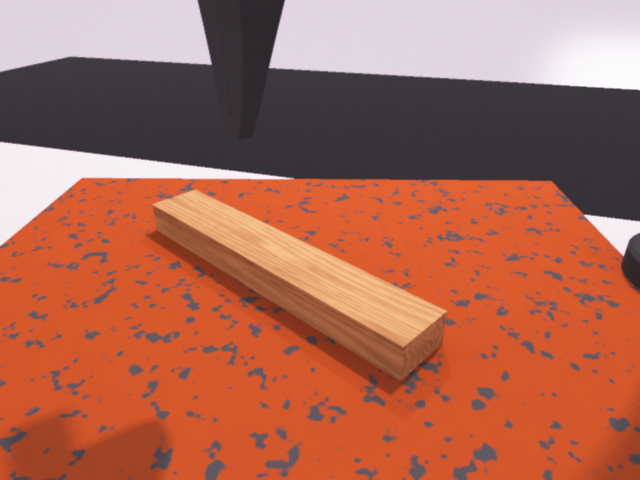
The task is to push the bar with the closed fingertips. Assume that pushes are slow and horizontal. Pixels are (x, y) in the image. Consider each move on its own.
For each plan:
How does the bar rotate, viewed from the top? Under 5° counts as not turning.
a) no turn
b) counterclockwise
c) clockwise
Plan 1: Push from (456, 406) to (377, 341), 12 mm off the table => a
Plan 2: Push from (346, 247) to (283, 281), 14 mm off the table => c
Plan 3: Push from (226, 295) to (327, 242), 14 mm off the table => b
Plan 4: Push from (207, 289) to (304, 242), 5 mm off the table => c
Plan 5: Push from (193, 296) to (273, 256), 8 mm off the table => c
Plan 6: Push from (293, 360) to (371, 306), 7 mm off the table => b
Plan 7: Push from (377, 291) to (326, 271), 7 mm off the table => a
